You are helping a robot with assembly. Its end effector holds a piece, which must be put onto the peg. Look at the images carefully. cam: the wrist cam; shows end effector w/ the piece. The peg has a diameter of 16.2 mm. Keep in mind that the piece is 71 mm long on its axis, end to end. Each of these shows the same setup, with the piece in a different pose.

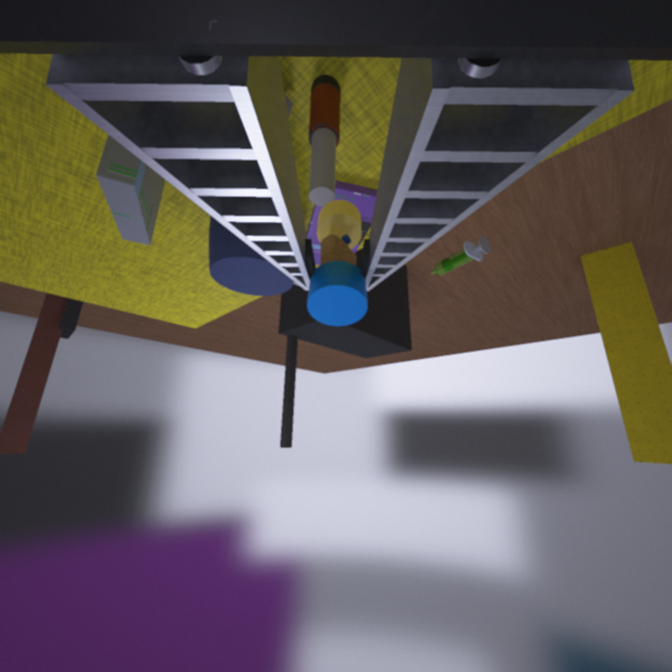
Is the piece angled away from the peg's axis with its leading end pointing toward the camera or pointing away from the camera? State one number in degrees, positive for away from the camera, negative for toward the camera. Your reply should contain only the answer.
19
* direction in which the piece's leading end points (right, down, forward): [0.02, -0.80, 0.59]

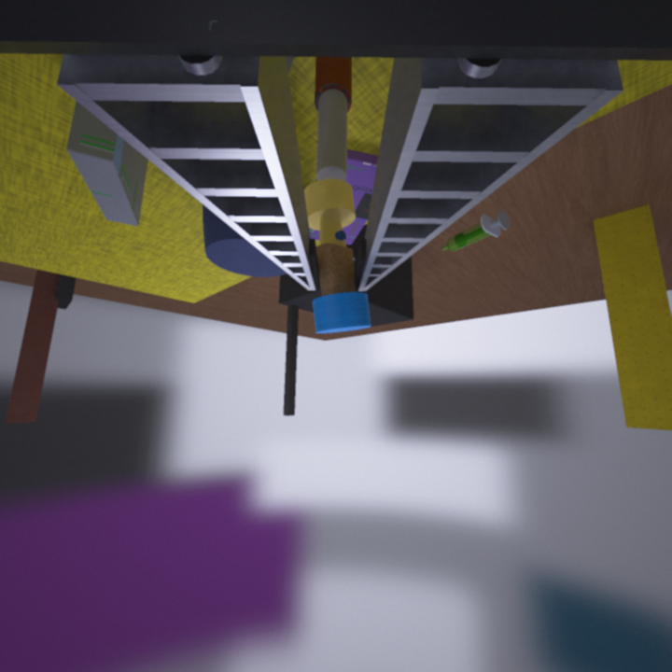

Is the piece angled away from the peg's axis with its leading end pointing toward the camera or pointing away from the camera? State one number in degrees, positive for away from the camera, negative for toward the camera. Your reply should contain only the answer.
-8
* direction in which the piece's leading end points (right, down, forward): [-0.12, -0.99, 0.05]

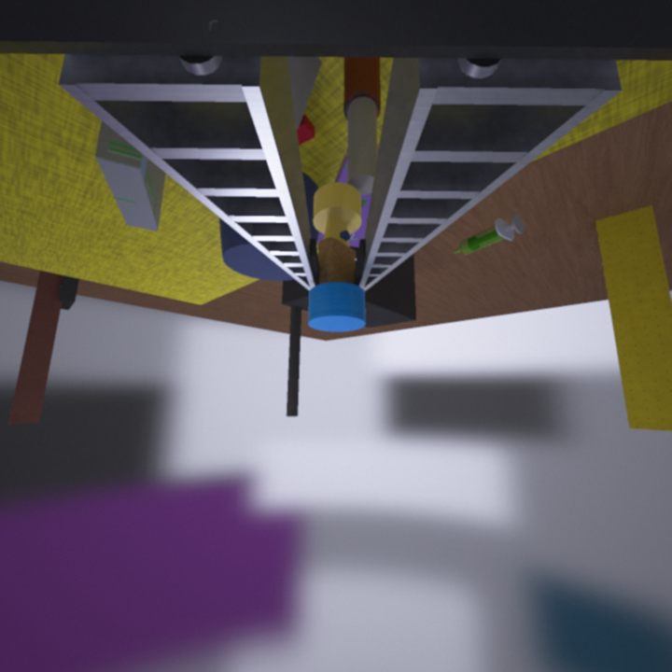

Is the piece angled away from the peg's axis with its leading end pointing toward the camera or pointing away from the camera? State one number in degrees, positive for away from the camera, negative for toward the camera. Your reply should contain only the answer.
3
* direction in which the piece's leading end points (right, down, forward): [0.01, -0.97, 0.24]

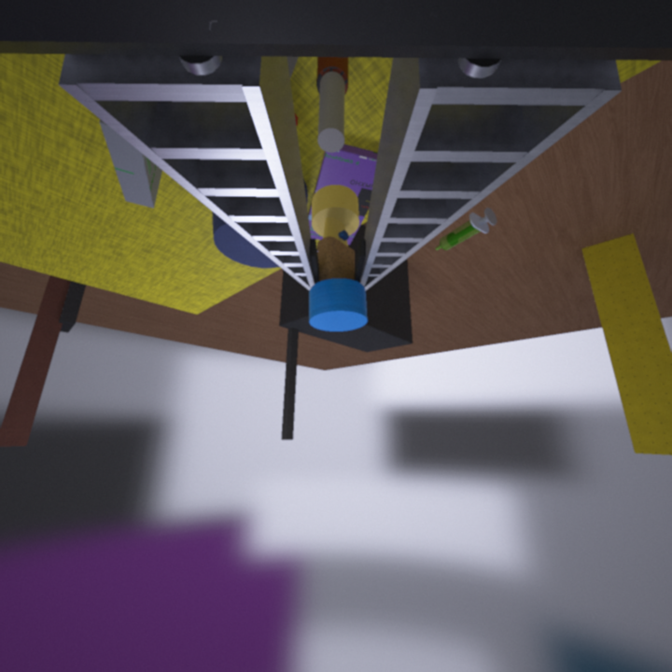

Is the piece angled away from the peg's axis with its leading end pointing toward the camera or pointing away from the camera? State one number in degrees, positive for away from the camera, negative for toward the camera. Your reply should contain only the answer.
1
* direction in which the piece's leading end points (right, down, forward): [-0.02, -0.95, 0.31]

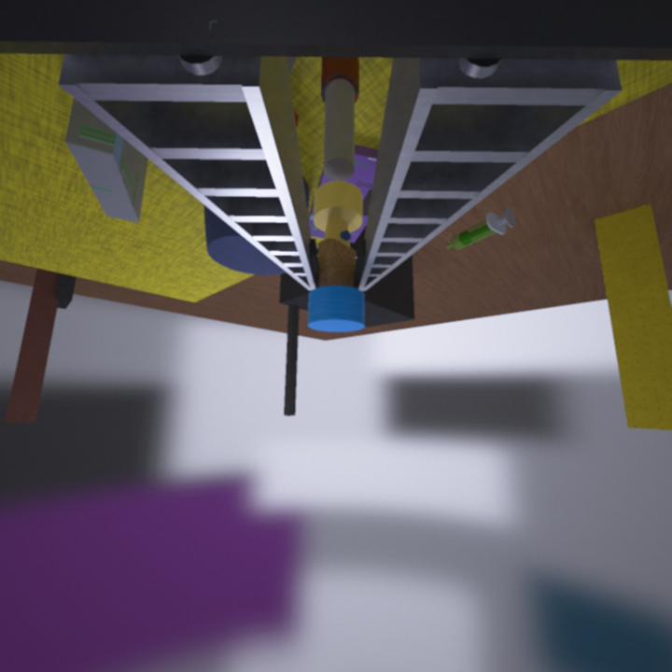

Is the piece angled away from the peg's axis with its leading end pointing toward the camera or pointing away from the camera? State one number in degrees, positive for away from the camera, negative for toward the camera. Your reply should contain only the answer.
0
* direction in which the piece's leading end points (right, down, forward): [0.02, -0.98, 0.18]
